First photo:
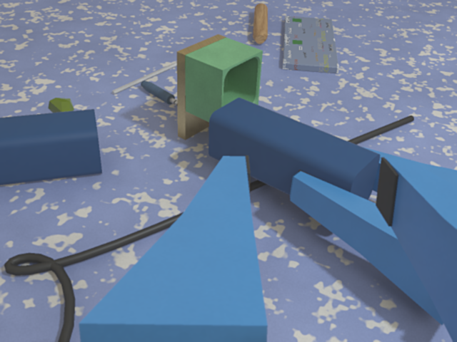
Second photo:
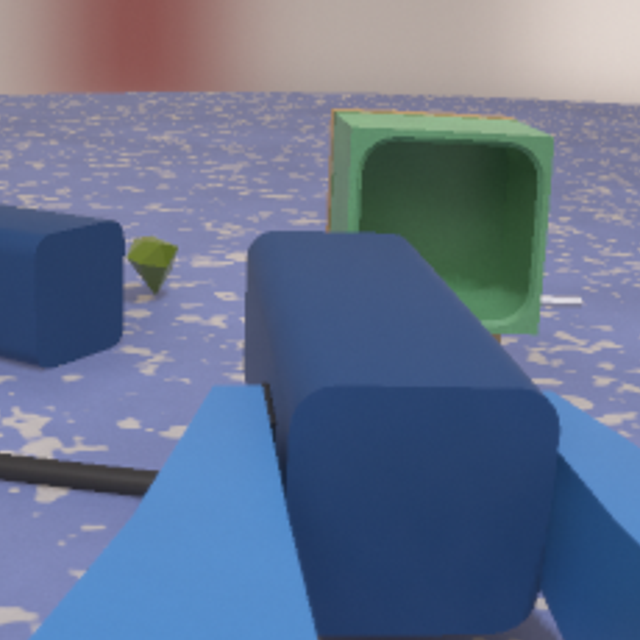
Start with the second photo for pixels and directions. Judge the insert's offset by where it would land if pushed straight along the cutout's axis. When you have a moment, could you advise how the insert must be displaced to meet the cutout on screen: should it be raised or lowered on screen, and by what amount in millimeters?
Raised, 15 mm

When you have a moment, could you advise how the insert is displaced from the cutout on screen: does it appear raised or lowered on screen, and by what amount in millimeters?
Lowered, 15 mm

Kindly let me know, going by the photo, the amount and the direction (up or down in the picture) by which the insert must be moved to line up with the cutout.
Up, 15 mm

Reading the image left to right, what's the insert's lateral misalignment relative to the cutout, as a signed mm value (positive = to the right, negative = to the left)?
-23 mm

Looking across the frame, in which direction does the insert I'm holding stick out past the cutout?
To the left.

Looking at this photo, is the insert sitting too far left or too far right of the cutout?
It's sitting too far left.
